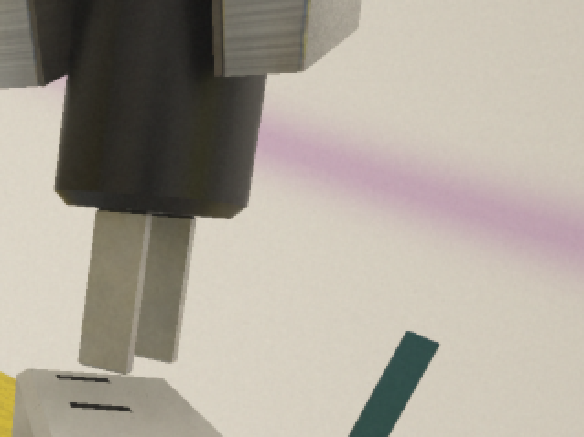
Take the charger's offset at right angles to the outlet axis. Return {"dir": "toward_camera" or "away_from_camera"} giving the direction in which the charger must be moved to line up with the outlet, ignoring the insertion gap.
{"dir": "toward_camera"}
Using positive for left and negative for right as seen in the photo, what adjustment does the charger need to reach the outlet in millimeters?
+4 mm
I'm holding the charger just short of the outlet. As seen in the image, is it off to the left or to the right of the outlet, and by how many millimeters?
To the right, 4 mm
